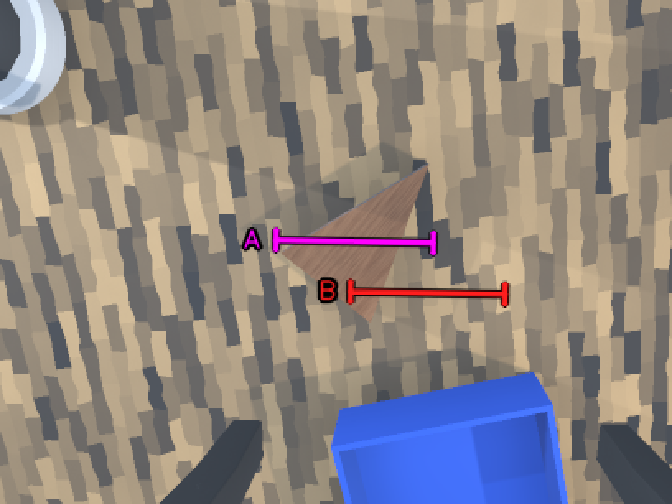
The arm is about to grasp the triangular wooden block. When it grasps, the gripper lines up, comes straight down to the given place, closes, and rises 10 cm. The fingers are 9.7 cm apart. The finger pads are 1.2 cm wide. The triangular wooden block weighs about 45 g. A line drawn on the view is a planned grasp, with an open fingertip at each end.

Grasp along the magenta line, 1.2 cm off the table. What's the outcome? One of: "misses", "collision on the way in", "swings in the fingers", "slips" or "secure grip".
secure grip
